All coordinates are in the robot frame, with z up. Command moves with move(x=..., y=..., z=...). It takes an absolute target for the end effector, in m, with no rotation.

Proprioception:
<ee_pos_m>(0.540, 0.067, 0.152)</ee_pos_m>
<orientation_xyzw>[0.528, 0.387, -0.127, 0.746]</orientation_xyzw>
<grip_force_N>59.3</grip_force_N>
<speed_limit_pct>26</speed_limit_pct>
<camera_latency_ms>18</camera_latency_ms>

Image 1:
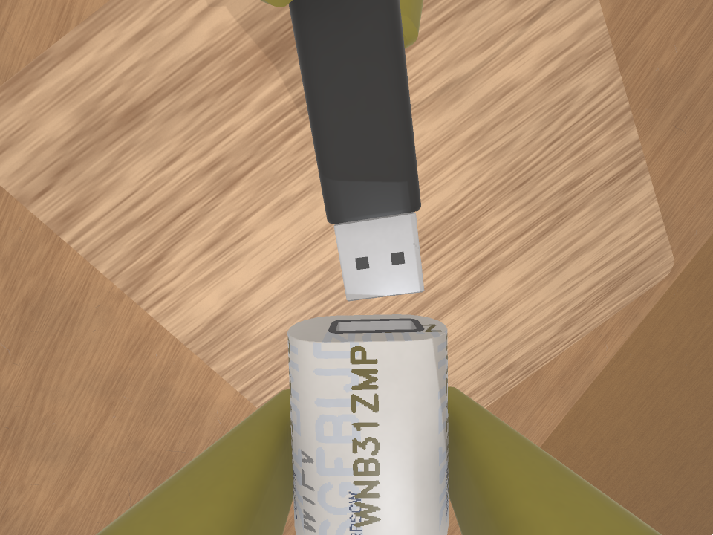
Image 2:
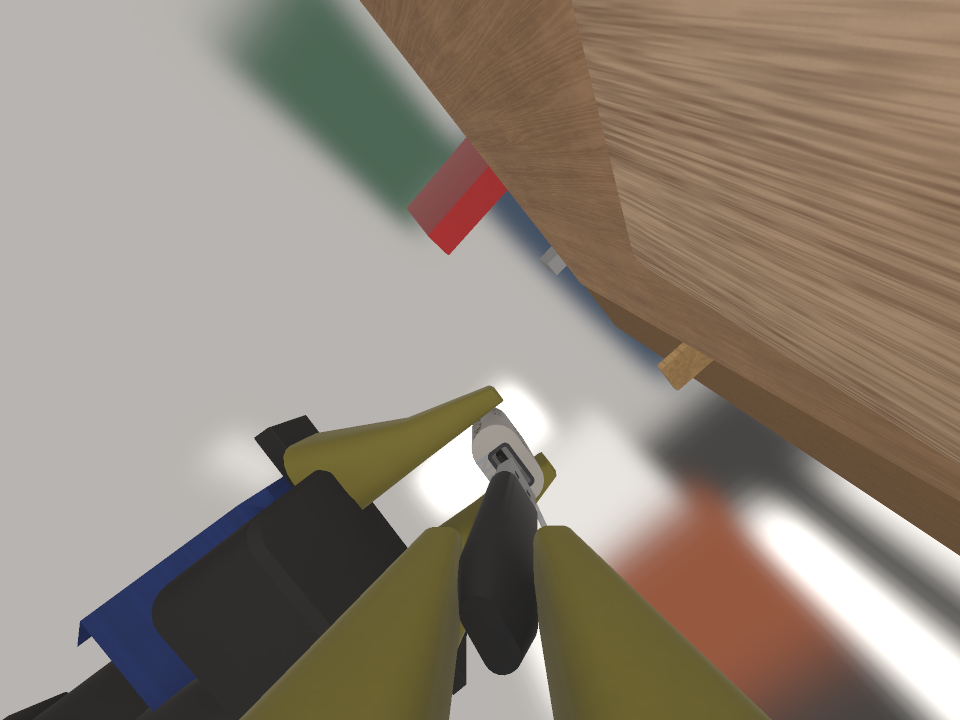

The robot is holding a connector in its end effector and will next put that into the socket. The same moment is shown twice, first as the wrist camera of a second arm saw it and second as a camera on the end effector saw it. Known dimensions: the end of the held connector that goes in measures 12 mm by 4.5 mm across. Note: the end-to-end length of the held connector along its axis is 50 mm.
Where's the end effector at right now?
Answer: (0.540, 0.067, 0.152)

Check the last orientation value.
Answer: [0.528, 0.387, -0.127, 0.746]
